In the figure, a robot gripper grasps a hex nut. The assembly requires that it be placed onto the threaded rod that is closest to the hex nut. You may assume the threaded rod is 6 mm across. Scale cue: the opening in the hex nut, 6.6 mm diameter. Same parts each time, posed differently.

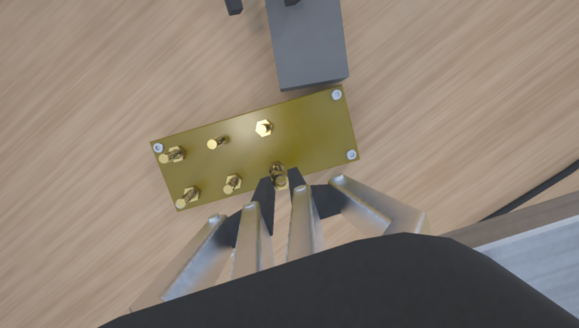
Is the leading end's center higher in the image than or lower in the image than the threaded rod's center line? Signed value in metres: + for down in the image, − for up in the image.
0.002

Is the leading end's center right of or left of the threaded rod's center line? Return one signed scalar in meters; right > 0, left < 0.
0.003

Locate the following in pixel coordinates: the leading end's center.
(281, 179)

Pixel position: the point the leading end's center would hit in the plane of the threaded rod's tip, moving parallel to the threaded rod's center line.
(281, 179)

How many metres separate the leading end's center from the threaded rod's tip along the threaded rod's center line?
Hard to tell from nearly end-on: probably 0.000 to 0.006 m. A look from the side would settle it.

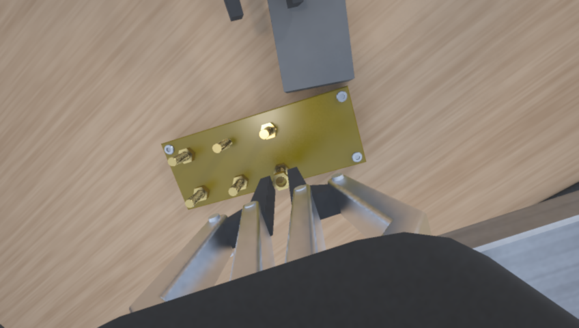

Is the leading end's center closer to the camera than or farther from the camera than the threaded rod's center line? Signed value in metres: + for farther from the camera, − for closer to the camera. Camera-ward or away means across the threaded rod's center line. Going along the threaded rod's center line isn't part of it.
-0.001

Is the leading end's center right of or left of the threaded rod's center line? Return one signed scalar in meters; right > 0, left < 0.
0.001

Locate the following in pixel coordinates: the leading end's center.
(281, 179)

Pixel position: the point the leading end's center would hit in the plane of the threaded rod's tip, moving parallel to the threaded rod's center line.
(281, 178)

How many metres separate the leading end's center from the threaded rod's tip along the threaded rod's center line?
0.002 m

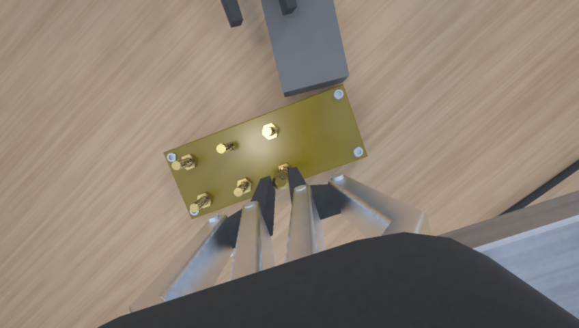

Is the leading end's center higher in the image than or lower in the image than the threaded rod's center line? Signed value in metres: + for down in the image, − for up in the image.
0.002

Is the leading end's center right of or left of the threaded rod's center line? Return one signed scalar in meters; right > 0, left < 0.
-0.001

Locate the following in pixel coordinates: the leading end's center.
(281, 179)

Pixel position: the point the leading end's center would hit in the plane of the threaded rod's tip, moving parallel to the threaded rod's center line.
(281, 178)

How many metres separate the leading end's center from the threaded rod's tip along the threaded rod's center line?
Hard to tell from nearly end-on: probably 0.000 to 0.009 m. A look from the side would settle it.

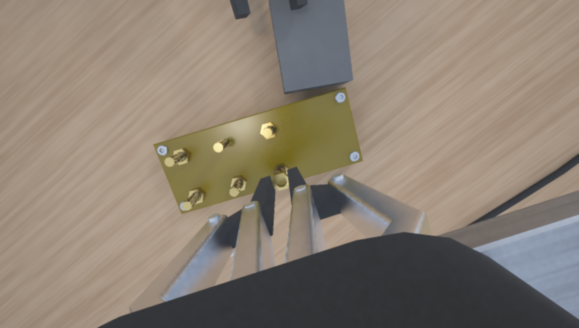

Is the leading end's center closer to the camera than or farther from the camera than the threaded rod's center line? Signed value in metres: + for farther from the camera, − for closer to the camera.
0.000

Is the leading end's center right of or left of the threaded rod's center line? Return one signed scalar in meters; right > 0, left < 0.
0.000

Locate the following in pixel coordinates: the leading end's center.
(281, 179)

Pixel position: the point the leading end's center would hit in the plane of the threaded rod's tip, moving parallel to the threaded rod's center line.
(281, 178)

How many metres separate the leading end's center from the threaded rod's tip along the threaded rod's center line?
0.002 m

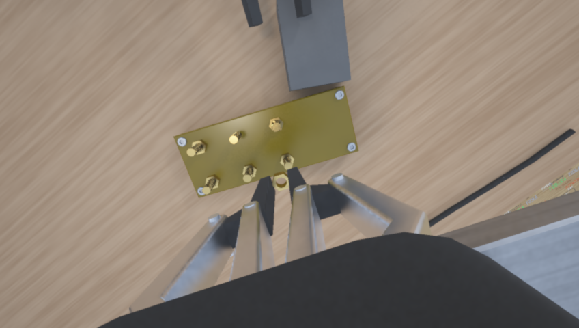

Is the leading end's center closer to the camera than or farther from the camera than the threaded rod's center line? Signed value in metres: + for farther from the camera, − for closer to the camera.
0.000

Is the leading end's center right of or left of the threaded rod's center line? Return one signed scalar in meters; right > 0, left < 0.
-0.006

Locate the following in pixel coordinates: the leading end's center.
(281, 179)

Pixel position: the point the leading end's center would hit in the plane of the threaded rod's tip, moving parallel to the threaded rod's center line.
(280, 167)

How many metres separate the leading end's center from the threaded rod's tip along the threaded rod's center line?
Hard to tell at this size: probably 0.014 to 0.032 m. A closer look would settle it.

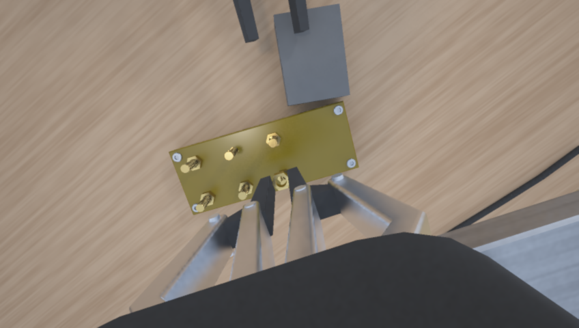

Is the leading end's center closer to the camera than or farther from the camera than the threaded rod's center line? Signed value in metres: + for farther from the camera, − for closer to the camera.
-0.008

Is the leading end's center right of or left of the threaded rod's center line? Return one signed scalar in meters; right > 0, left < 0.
-0.002

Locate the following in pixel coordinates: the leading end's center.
(281, 179)

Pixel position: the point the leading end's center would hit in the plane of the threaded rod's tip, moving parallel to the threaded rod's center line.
(280, 172)

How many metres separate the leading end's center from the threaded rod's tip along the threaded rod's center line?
0.018 m

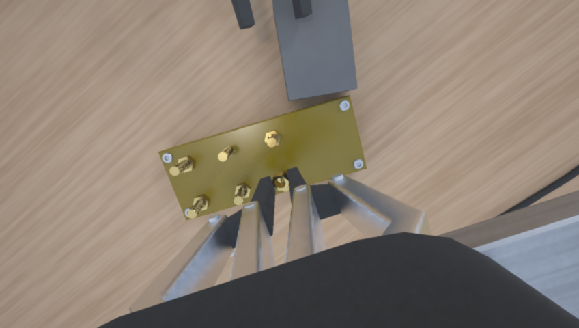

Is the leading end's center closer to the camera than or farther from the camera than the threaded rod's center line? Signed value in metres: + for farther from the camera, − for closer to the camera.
-0.006

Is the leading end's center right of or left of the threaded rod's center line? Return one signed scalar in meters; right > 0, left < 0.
-0.002

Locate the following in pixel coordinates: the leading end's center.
(282, 178)

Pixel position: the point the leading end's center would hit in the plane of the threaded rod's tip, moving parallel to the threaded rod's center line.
(282, 177)

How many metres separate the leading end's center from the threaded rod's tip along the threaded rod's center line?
0.002 m
